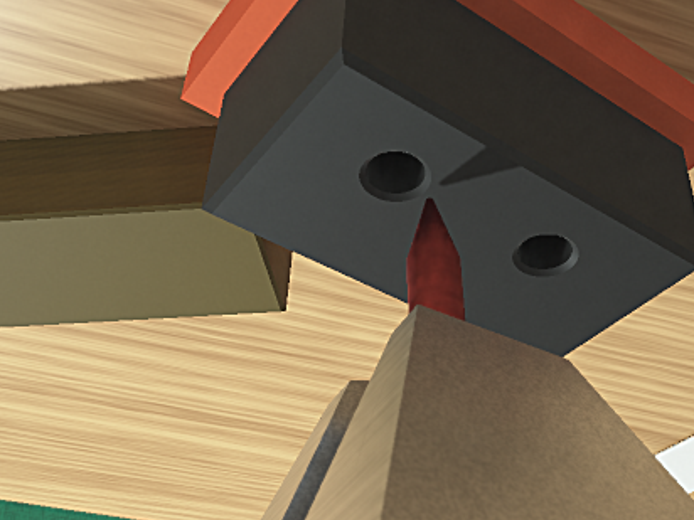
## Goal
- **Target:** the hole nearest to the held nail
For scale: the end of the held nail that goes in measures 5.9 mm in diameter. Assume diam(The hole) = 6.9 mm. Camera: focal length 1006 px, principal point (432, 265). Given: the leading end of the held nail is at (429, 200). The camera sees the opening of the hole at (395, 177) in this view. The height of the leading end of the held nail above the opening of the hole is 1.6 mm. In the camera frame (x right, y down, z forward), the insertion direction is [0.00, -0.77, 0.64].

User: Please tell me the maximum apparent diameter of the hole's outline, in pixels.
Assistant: 60 px
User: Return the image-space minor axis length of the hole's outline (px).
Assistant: 42 px
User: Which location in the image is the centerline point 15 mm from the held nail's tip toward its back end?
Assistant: (436, 306)
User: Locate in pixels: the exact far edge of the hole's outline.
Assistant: (395, 197)
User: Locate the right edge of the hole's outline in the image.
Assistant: (425, 177)
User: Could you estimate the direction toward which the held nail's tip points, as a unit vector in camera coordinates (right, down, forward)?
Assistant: [-0.05, -0.79, 0.61]
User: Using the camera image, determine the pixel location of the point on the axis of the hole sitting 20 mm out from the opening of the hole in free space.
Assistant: (390, 317)
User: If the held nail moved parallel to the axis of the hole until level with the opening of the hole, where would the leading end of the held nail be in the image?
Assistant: (429, 190)
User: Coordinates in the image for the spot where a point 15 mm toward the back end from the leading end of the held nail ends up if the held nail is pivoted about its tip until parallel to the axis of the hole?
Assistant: (429, 303)
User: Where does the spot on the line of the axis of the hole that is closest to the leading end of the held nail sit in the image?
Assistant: (394, 187)
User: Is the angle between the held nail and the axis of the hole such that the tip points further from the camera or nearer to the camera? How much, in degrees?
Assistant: Nearer, 2°
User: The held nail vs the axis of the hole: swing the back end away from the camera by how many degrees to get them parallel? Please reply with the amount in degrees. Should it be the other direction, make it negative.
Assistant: -2
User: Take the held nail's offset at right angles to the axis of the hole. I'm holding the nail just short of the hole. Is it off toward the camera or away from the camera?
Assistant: It's off away from the camera.
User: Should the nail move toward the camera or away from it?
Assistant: toward
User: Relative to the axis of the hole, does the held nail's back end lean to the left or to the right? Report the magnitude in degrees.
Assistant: Right, 3°
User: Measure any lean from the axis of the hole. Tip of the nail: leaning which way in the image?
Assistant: Left
